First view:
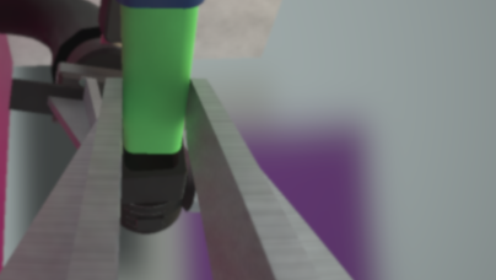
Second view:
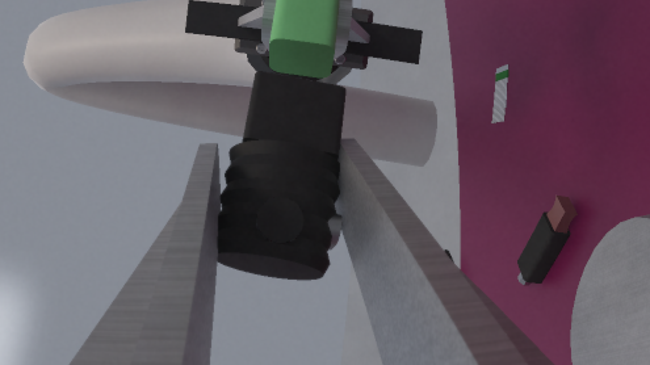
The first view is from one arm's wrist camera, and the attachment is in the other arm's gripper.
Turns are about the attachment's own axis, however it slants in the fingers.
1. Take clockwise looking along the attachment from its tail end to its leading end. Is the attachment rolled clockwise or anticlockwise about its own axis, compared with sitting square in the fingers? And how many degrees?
4° clockwise
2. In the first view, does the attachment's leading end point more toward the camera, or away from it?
toward
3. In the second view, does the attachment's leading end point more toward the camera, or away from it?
away
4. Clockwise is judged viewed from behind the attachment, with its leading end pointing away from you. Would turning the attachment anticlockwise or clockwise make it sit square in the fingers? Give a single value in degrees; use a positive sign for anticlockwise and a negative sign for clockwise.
4
